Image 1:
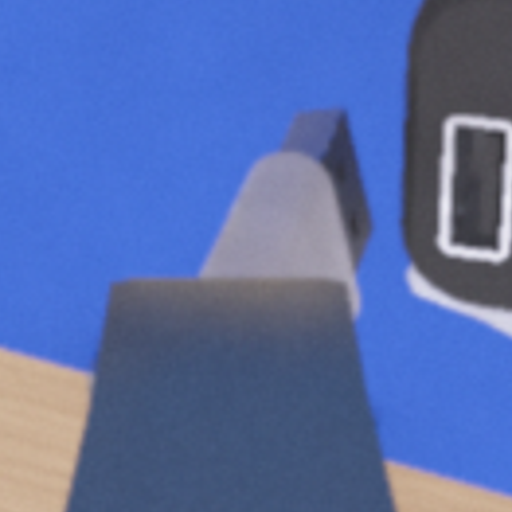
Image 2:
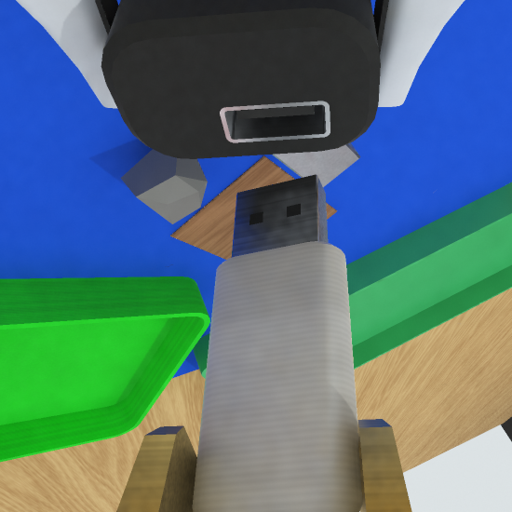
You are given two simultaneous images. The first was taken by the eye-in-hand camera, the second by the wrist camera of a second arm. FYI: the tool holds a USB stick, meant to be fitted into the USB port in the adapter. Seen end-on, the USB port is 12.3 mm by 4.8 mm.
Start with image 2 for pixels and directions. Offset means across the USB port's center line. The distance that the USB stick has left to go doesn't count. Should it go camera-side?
Yes.

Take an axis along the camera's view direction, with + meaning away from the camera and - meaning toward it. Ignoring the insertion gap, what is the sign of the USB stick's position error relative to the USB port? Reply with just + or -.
+

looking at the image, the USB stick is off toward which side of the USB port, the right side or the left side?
the right side

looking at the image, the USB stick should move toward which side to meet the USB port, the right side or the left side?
the left side

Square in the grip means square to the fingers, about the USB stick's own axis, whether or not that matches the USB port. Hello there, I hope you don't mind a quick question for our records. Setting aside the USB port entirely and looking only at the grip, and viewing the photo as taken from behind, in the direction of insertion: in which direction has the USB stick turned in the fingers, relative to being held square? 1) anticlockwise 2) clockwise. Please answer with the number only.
1

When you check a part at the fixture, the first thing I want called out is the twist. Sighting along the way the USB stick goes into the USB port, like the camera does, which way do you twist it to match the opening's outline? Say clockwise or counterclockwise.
clockwise
